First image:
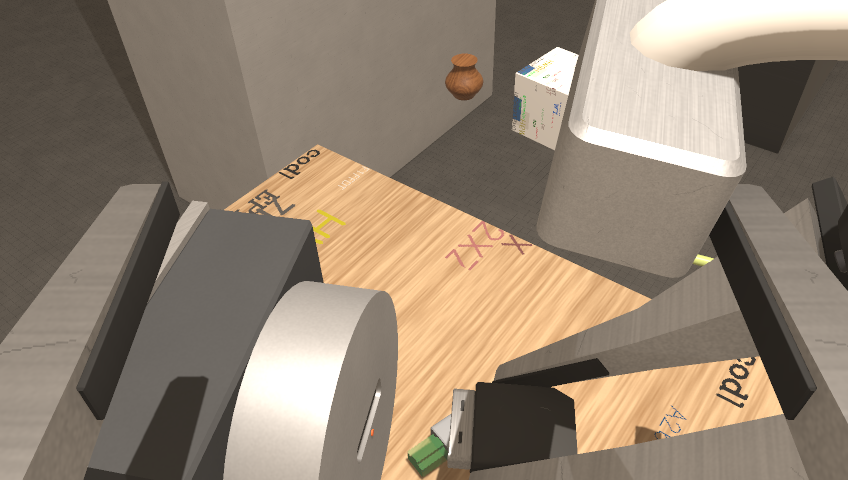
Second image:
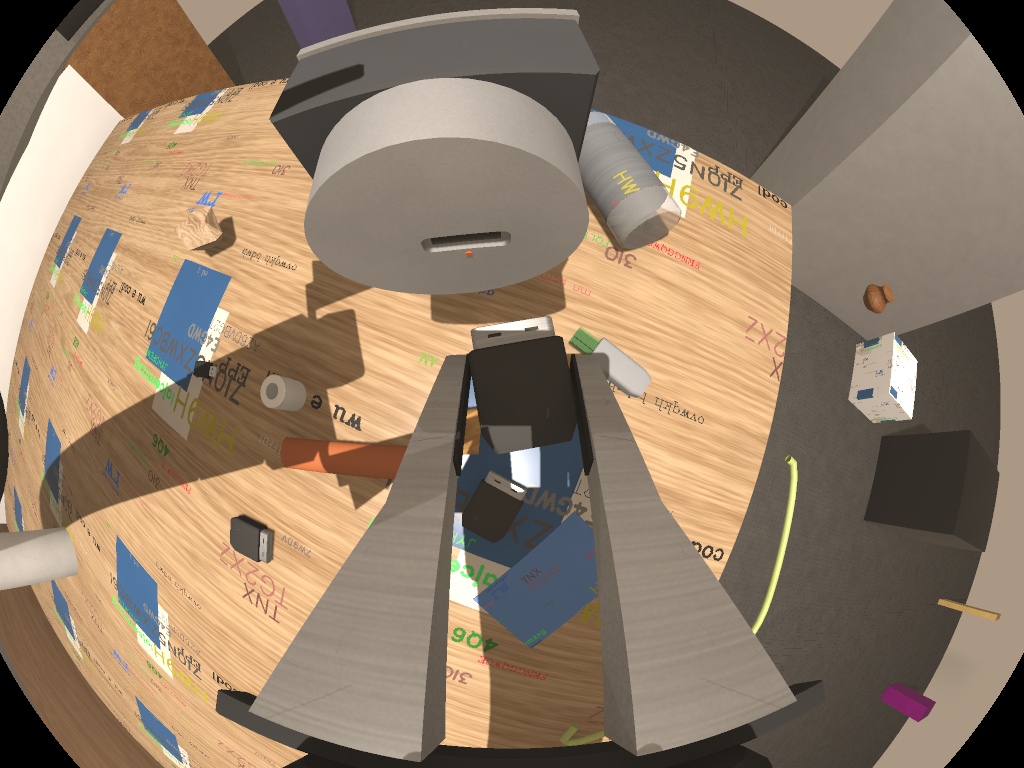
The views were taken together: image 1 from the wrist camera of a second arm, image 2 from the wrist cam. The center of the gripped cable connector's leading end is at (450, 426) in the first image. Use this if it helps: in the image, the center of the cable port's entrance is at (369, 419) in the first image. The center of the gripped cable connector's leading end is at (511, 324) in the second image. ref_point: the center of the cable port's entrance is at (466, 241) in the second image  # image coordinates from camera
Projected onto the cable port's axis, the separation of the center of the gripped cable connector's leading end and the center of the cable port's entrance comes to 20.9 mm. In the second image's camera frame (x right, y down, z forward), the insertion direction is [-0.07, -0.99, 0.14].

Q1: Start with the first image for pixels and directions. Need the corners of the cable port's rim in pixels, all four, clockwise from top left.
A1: (379, 374), (381, 390), (359, 467), (356, 452)

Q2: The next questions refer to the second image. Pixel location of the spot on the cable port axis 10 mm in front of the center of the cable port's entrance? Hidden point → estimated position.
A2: (467, 273)

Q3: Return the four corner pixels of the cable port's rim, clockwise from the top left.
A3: (419, 239), (511, 230), (511, 245), (425, 253)

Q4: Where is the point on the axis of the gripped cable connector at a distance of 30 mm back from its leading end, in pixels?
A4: (529, 424)

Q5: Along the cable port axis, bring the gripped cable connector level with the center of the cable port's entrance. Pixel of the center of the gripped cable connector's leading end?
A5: (506, 263)

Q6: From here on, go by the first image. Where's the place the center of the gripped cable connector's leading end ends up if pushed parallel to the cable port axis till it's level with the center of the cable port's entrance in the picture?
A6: (383, 415)

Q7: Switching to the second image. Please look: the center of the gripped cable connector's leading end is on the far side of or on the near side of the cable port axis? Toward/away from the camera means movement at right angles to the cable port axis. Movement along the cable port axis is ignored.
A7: far side

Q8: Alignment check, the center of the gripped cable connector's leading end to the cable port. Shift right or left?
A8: left

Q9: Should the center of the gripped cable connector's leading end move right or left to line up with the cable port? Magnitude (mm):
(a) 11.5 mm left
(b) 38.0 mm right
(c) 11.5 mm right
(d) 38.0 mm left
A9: a

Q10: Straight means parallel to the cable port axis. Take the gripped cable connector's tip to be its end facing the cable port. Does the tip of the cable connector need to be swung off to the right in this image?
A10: Yes.

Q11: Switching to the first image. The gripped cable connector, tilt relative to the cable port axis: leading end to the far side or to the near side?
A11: near side

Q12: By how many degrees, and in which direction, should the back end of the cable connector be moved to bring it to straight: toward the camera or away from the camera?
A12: 4°, toward the camera

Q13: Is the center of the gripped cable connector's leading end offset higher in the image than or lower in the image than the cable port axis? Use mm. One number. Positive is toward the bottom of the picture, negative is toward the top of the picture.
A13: -1.7

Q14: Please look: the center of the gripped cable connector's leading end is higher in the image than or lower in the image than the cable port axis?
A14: higher

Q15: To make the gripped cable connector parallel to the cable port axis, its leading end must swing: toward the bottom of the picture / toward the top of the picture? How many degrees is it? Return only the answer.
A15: up, 5°

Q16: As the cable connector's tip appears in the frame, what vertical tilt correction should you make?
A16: Tip tilted up
